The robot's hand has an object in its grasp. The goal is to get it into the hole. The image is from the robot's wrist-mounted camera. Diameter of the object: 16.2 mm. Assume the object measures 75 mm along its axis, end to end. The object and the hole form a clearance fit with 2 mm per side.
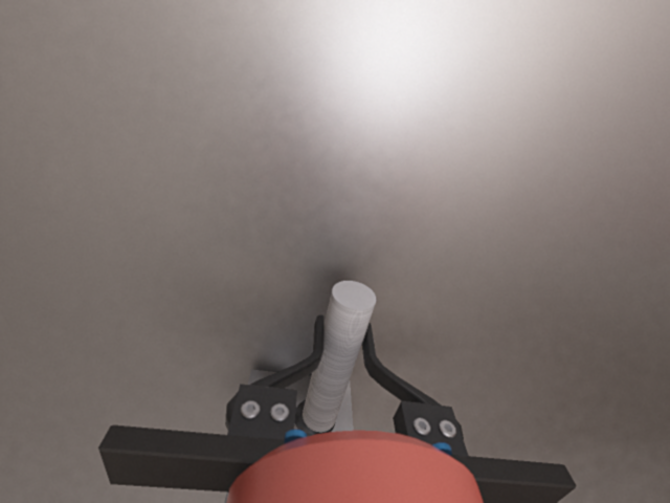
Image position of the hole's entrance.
(315, 417)

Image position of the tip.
(319, 415)

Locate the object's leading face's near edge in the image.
(314, 431)

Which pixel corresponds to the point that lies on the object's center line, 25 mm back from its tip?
(329, 381)

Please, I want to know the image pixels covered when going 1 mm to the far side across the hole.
2.0

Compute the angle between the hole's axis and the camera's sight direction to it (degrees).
32

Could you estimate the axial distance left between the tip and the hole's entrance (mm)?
2.1

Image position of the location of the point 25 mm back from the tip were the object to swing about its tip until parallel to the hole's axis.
(329, 382)

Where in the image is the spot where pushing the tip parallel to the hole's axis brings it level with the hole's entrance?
(318, 417)
